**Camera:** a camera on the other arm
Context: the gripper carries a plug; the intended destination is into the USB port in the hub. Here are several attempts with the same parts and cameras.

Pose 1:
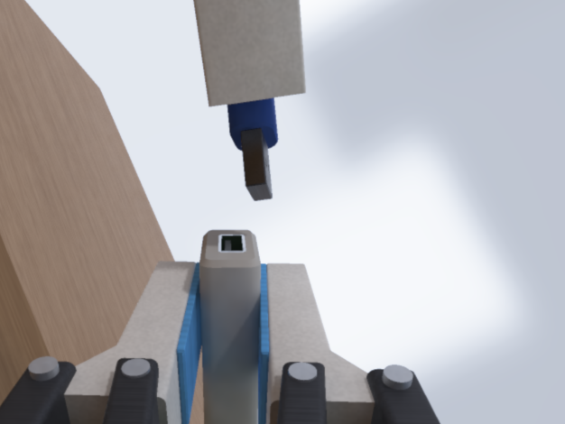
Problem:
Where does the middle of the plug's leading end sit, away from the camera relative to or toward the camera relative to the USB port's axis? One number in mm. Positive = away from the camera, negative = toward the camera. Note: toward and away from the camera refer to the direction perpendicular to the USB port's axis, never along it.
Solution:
-0.4
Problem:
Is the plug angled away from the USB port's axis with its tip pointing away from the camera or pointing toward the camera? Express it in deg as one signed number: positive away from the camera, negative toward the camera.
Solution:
-28
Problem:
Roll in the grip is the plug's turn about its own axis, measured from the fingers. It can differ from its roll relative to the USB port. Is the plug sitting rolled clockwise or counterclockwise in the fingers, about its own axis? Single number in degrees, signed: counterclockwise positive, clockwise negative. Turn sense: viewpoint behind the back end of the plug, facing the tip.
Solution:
-9
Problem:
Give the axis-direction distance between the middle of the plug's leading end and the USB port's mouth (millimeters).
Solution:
11.4 mm

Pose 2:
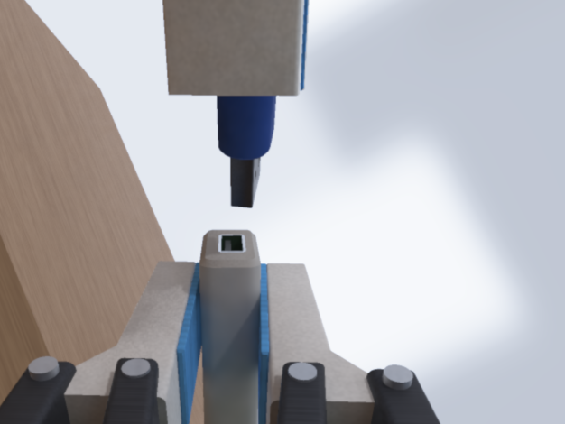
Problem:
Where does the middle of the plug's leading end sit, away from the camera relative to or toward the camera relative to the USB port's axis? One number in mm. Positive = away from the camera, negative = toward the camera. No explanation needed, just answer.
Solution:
-4.5
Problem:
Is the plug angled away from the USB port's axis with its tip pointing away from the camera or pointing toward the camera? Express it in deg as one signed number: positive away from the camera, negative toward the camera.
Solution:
25
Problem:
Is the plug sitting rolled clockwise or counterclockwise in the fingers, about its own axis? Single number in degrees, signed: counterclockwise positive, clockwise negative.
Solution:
0
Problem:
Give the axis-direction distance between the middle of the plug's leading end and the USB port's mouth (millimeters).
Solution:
12.8 mm
